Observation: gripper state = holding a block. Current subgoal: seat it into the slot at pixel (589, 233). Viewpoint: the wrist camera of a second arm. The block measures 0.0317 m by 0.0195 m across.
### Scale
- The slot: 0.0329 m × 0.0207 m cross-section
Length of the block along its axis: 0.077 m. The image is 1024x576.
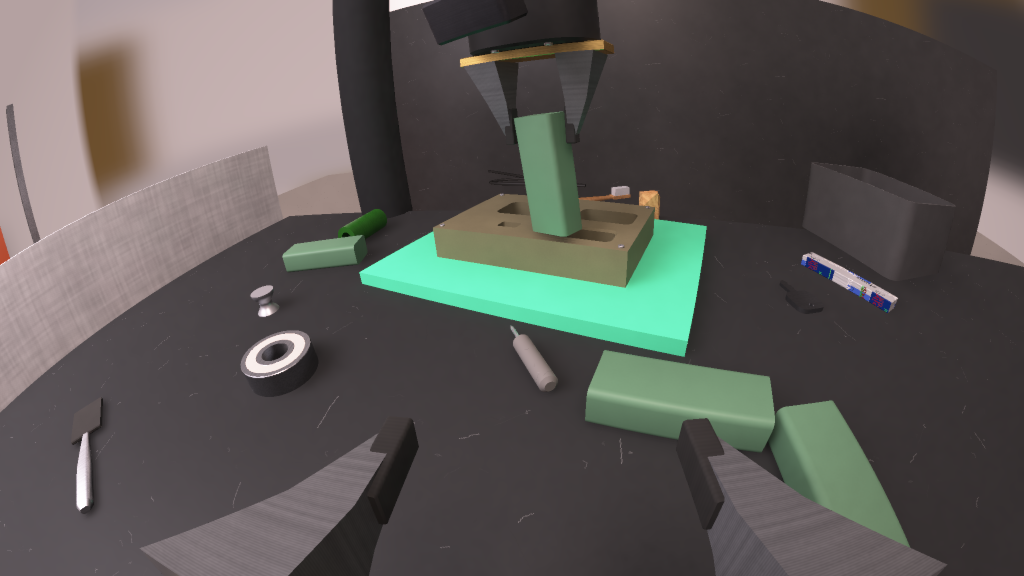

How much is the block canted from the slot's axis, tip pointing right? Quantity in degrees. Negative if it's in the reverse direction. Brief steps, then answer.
Tip at (557, 229)
50 mm back along its center line: (546, 156)
If it were straight, that would be at (554, 155)
The difference has a component of 8.0 px left
At about 1.57 px/mm, that's 8.0 / 1.57 = 5.1 mm
Its tail end leans asin(5.1 / 50) = 6° that way, so its tip points right
So: 6
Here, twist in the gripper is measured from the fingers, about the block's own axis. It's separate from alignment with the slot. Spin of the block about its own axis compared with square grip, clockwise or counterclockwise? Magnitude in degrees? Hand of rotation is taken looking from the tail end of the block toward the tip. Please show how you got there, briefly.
Across its tip, its midline runs from (540, 226) to (575, 232)
Square in the fingers, that would run from (536, 229) to (579, 229)
So it's rolled about 20° clockwise
So: clockwise, 20°
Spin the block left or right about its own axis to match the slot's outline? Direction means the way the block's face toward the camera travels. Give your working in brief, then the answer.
Across its tip, its midline runs from (540, 226) to (575, 232)
Matched to the slot, that would run from (536, 229) to (579, 229)
So it's rolled about 19° left
So: right
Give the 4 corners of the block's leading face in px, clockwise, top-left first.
(530, 230), (549, 222), (584, 227), (565, 237)
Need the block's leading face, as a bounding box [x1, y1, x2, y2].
[530, 222, 584, 237]
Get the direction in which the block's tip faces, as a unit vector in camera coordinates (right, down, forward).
[0.17, 0.88, 0.44]
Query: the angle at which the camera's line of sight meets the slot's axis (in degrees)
70°
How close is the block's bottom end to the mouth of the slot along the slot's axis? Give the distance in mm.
4.3 mm
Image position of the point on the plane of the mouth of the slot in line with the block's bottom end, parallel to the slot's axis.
(557, 235)
